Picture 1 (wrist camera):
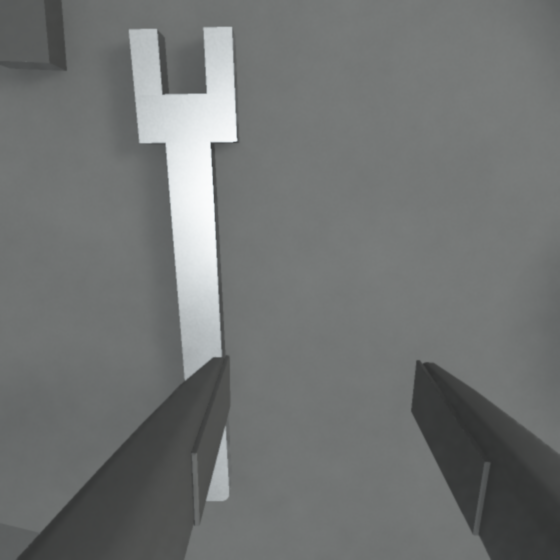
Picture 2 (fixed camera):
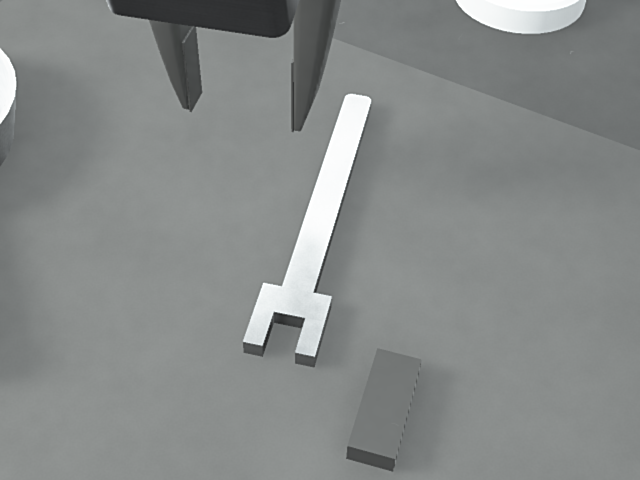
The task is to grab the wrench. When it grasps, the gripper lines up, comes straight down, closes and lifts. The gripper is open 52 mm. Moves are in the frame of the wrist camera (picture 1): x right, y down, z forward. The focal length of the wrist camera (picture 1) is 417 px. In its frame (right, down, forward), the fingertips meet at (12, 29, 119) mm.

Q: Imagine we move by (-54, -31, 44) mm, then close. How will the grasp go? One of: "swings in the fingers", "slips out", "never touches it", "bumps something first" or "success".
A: success

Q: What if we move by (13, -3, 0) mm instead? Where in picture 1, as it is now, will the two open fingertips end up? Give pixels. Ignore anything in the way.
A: (277, 369) and (460, 373)
